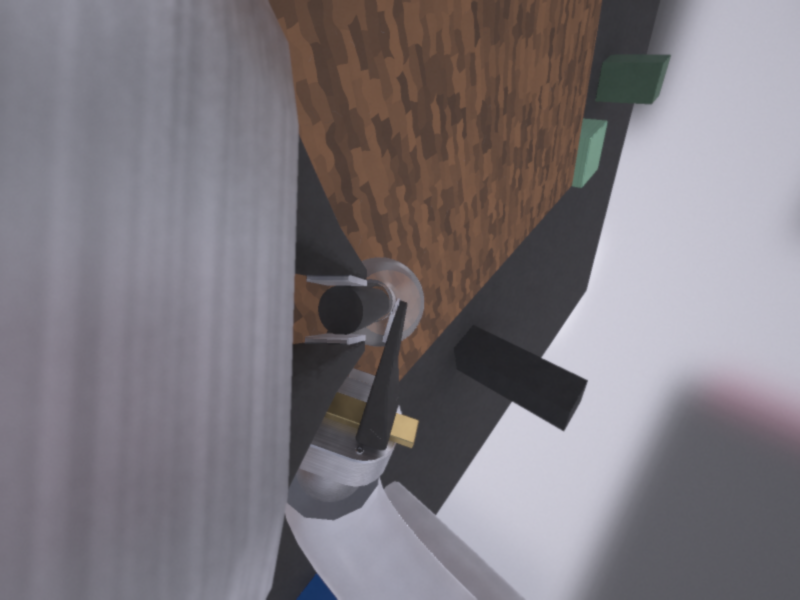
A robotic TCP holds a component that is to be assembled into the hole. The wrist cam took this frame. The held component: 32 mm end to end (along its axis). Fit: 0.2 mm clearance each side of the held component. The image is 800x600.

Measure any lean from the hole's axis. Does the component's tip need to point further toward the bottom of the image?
Yes
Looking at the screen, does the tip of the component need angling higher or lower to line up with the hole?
Lower
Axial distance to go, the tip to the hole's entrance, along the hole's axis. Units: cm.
Unclear from nearly end-on: roughly 0 to 1.2 cm. A side view would help.
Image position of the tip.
[375, 303]
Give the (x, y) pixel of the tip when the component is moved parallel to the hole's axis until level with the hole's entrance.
[377, 303]
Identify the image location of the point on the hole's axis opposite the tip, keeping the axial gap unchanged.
[369, 300]
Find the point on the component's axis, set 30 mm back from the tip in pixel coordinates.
[343, 309]
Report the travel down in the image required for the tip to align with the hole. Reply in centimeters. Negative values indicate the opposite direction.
-0.1
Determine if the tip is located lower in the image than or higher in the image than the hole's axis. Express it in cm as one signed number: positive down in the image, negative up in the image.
0.1
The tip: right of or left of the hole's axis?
right
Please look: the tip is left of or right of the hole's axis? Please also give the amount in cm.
right, 0.3 cm
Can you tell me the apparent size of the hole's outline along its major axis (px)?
37 px
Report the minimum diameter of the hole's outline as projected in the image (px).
37 px
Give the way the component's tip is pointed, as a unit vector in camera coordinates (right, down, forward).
[0.31, -0.07, 0.95]
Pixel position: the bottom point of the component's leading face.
[376, 318]
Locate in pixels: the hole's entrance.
[370, 300]
